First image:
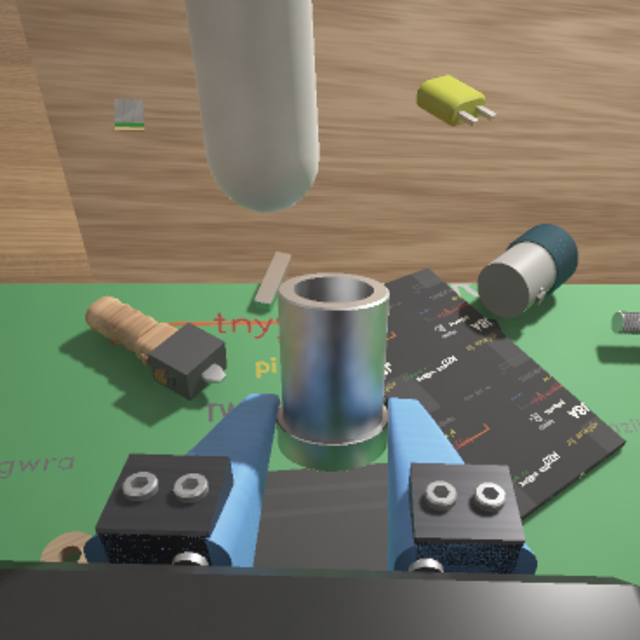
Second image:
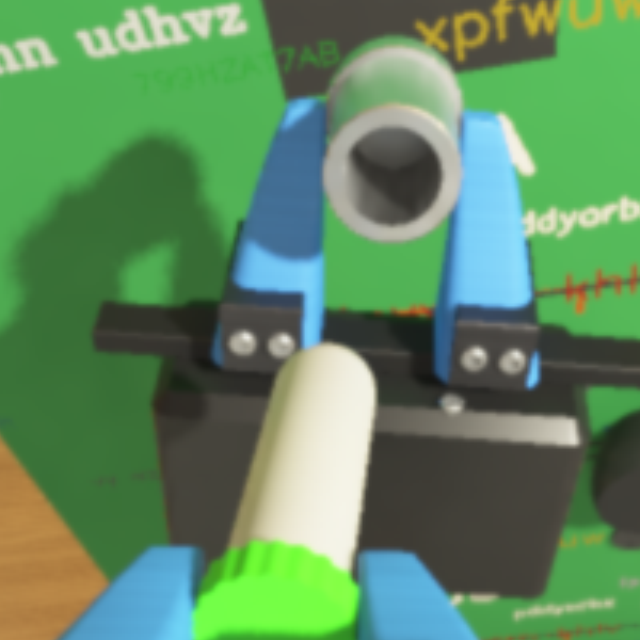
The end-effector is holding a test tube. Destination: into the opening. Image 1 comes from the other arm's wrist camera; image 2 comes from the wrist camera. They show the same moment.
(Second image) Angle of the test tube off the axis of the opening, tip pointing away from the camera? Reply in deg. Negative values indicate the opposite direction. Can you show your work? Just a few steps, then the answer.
Tip at x=329, y=370
50 mm back along its center line: x=291, y=555
If it were straight, that would be at x=308, y=557
The difference has a component of 0.7 px nearer to the camera
At about 5.87 px/mm, that's 0.7 / 5.87 = 0.1 mm
Its back end leans asin(0.1 / 50) = 0° that way
Answer: 0
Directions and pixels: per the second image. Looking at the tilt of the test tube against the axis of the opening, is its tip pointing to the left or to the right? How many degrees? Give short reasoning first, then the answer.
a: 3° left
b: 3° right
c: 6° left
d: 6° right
Tip at x=329, y=370
50 mm back along its center line: x=291, y=555
If it were straight, that would be at x=308, y=557
The difference has a component of 17.6 px to the left
At about 7.59 px/mm, that's 17.6 / 7.59 = 2.3 mm
Its back end leans asin(2.3 / 50) = 3° that way, so its tip points to the right
Answer: b
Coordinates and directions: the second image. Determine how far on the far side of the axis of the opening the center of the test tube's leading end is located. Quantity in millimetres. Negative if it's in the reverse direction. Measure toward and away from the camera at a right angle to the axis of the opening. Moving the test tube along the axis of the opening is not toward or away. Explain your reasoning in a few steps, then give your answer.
The second image: tip at x=329, y=370, opening at x=392, y=177
The first image: tip at x=268, y=210, opening at x=333, y=289
Let g be the gap along the axis, d the offset away from the second image's camera, and s the offset to the right in the second image
s ≈ -8.0 mm
In the second image it looks 30.9 mm out along the axis: 0.33 g + 0.94 d + 0.06 s = 30.9
In the first image it looks 11.6 mm out along the axis: 0.95 g - 0.32 d - 0.02 s = 11.6
Solving: g = 20.8 mm, d = 26.1 mm
Answer: 26.1
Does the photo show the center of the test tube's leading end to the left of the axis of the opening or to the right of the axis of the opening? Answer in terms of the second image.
left
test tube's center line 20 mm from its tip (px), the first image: x=254, y=58
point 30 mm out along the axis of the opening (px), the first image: x=334, y=131
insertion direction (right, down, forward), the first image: [-0.04, 0.87, 0.50]
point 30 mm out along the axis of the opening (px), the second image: x=390, y=250
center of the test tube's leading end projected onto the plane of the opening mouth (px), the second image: x=335, y=315
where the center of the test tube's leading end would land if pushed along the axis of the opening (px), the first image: x=274, y=335
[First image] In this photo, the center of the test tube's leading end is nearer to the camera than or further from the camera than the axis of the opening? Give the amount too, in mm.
nearer, 24.8 mm
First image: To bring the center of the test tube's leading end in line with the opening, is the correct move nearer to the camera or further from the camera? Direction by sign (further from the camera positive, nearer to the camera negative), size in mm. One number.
24.8
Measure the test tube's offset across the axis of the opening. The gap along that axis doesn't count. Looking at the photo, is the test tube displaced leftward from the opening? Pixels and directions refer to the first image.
Yes
